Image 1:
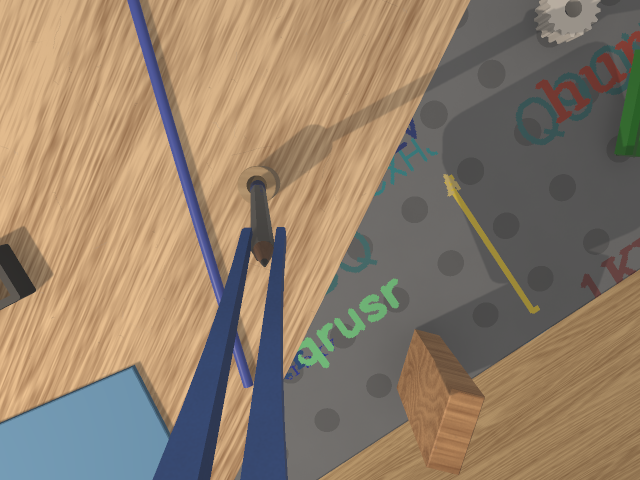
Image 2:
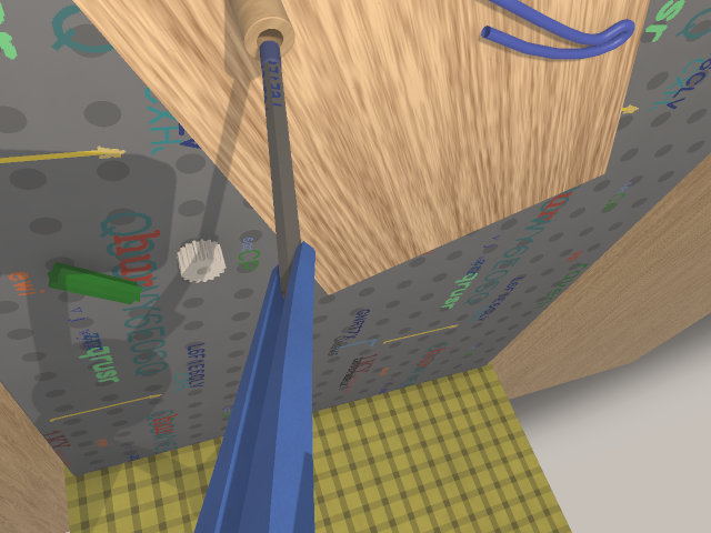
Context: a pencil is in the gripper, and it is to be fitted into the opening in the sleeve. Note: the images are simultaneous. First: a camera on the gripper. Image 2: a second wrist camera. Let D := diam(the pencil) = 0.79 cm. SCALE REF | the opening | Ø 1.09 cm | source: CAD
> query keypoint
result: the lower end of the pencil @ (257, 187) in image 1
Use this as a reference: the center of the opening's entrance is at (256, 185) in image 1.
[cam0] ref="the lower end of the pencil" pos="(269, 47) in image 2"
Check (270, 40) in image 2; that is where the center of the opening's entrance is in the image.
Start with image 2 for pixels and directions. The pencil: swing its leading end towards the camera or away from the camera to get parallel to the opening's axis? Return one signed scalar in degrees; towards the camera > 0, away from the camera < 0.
3.7

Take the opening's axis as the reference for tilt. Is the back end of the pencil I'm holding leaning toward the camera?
Yes.

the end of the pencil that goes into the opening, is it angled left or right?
right

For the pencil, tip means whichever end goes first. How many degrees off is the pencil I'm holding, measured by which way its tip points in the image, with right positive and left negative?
10.2°
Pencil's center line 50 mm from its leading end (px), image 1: (259, 208)
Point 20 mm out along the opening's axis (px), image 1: (252, 187)
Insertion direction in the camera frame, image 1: [-0.01, -0.14, 0.99]
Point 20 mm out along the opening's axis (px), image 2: (283, 74)
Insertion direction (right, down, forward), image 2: [-0.32, -0.83, 0.45]
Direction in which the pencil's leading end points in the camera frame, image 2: [-0.14, -0.85, 0.50]
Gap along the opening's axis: 3.6 mm
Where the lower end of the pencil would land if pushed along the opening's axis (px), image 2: (267, 41)
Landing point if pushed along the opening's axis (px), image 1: (258, 186)
